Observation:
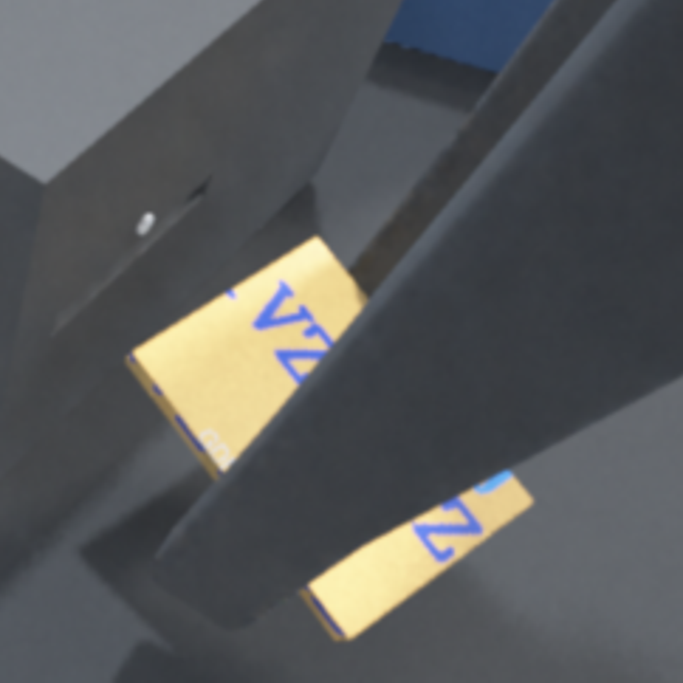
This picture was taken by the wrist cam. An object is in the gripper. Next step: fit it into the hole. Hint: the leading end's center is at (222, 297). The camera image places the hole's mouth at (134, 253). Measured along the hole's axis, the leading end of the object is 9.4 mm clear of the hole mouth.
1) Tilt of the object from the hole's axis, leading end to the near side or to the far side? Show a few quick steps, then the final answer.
If it were straight, the object would be seen about 79° from end-on
It's seen about 85° from end-on
Its back end leans 85 - 79 = 6° to the far side, so its leading end points to the near side
Answer: Near side
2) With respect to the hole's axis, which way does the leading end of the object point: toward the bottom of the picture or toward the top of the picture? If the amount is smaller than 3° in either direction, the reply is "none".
Up
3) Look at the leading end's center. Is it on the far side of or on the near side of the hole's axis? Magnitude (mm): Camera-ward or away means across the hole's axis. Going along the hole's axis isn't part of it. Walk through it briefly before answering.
Leading end at (222, 297), hole at (134, 253)
Gap along the axis ≈ 9.4 mm
Pushed straight in, it lands at (142, 248)
Its miss has a component of 4.0 px to the far side
Scale that way ≈ 2.71 px/mm
Offset = 4.0 / 2.71 = 1.5 mm
Answer: Far side, 1.5 mm
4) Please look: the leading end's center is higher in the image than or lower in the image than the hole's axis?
Higher
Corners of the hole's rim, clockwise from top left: (58, 316), (209, 178), (203, 195), (54, 332)
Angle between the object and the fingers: 101°
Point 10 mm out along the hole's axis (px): (219, 306)
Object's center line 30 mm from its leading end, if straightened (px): (520, 482)
